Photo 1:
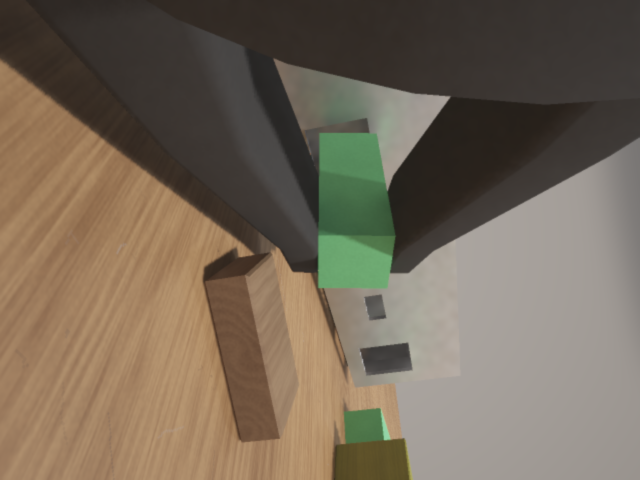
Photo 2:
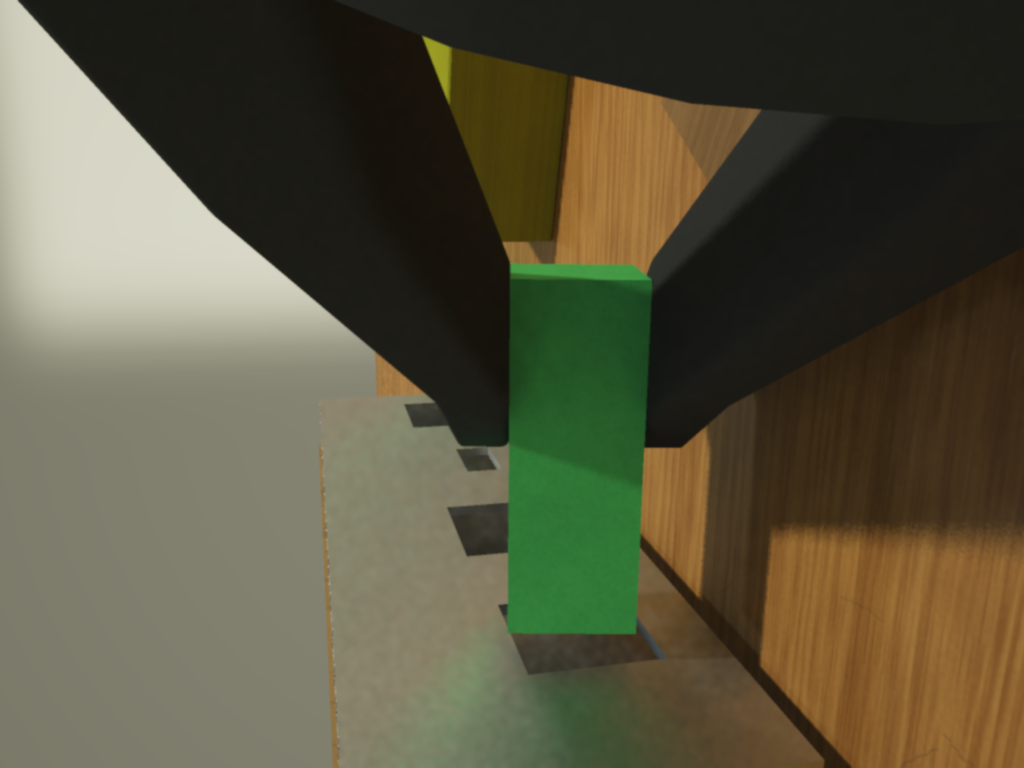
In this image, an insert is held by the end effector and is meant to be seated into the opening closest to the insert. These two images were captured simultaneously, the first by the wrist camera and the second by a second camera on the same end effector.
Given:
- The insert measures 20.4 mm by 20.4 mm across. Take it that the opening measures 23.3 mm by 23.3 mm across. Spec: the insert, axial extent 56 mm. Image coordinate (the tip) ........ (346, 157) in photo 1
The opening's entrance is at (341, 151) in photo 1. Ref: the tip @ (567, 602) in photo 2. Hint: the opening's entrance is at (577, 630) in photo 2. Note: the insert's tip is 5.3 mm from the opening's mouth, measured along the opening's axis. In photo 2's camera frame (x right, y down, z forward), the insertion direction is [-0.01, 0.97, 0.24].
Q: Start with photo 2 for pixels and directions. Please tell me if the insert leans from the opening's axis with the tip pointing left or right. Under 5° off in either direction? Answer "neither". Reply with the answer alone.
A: neither
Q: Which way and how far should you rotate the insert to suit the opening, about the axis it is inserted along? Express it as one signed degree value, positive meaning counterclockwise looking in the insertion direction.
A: +12.8°
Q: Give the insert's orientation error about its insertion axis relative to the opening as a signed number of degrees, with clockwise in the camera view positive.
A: 12.8°
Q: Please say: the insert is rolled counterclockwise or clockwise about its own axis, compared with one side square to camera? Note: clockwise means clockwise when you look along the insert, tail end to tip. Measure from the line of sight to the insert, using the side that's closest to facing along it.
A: Counterclockwise
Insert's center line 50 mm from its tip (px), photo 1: (353, 247)
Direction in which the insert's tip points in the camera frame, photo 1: [0.00, -0.66, 0.75]
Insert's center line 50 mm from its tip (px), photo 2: (575, 312)
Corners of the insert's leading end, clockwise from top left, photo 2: (508, 575), (620, 576), (635, 634), (507, 633)
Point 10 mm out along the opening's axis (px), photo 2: (579, 576)
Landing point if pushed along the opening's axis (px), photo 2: (567, 631)
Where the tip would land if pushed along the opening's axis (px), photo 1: (346, 150)
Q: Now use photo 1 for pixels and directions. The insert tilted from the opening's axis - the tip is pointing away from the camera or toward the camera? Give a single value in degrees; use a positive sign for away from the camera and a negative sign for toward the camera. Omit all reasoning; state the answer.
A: 0.0
